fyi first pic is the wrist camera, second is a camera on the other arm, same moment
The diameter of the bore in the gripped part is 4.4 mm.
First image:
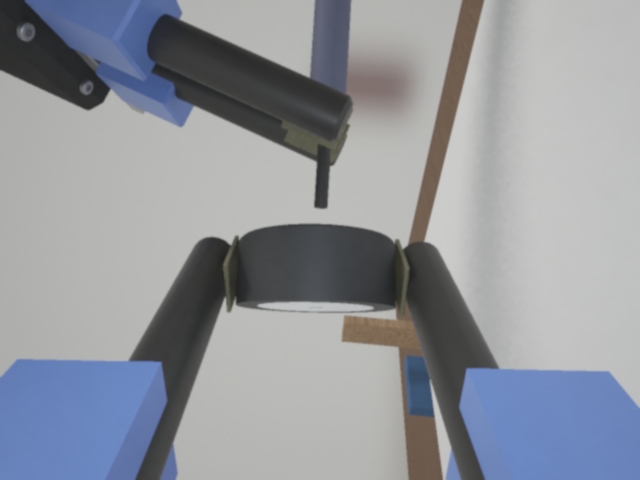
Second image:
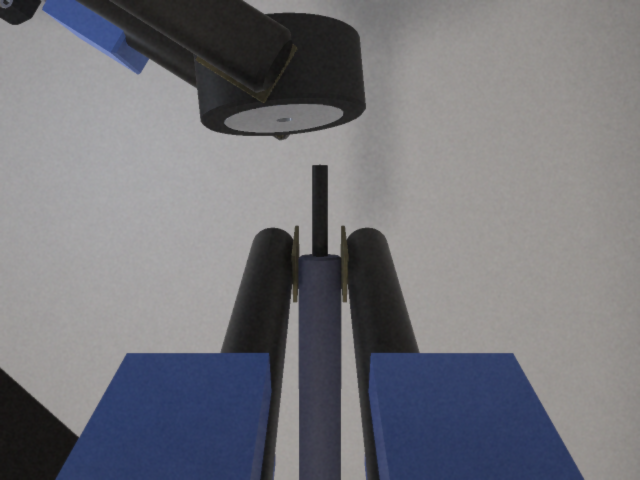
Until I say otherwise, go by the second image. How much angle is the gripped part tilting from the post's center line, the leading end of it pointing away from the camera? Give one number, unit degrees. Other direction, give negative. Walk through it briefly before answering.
Leading end at (284, 119)
10 mm back along its center line: (280, 81)
If it were straight, that would be at (284, 80)
The difference has a component of 0.4 px away from the camera
At about 1.03 px/mm, that's 0.4 / 1.03 = 0.4 mm
Its tail end leans asin(0.4 / 10) = 2° that way, so its leading end points towards the camera
So: -2
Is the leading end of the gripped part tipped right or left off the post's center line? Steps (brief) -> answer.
Leading end at (284, 119)
10 mm back along its center line: (280, 81)
If it were straight, that would be at (284, 80)
The difference has a component of 3.6 px left
At about 3.87 px/mm, that's 3.6 / 3.87 = 0.9 mm
Its tail end leans asin(0.9 / 10) = 5° that way, so its leading end points right
So: Right
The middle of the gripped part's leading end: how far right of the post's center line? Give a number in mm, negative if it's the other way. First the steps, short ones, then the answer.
Leading end at (284, 119), post at (319, 165)
Gap along the axis ≈ 11.7 mm
Pushed straight on, it lands at (284, 165)
Its miss has a component of 35.1 px left
Scale that way ≈ 3.81 px/mm
Offset = 35.1 / 3.81 = 9.2 mm
So: -9.2
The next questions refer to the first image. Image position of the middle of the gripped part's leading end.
(317, 242)
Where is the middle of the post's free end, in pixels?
(320, 207)
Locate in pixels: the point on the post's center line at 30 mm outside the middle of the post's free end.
(314, 308)
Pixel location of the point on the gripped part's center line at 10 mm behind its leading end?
(316, 278)
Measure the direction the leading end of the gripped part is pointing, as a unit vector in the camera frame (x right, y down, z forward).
[0.02, -0.98, 0.22]
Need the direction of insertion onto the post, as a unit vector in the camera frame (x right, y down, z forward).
[0.06, -0.99, 0.13]
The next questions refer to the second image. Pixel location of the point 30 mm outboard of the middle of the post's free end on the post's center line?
(319, 48)
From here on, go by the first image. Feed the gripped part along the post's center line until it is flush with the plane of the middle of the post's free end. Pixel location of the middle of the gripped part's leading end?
(319, 201)
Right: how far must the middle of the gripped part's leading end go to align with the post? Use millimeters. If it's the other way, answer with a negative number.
0.4
